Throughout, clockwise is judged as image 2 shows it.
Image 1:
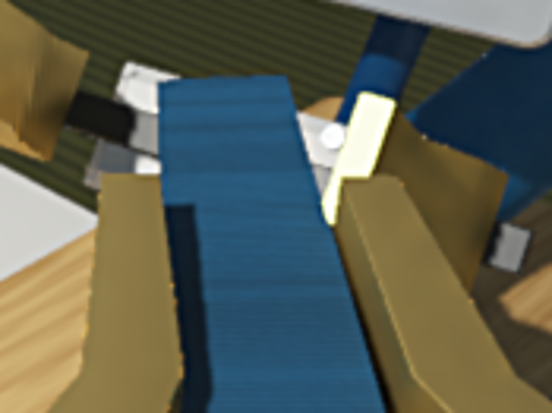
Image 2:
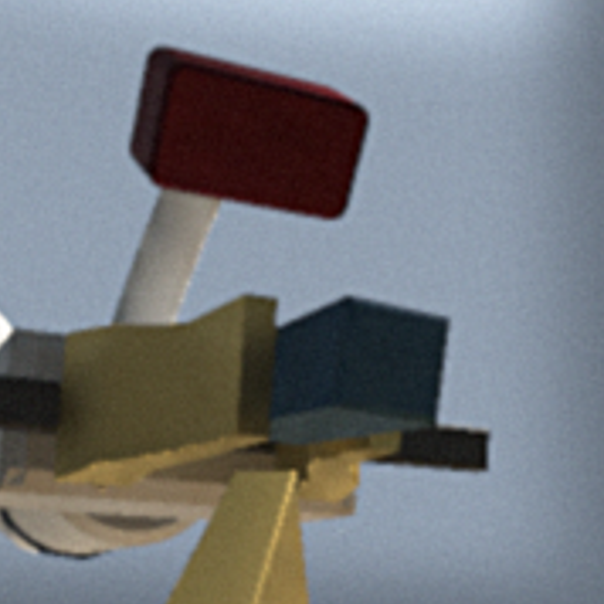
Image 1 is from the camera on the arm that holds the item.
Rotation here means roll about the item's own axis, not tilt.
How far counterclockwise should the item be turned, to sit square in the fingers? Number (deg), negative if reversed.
4
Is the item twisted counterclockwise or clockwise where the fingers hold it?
Clockwise
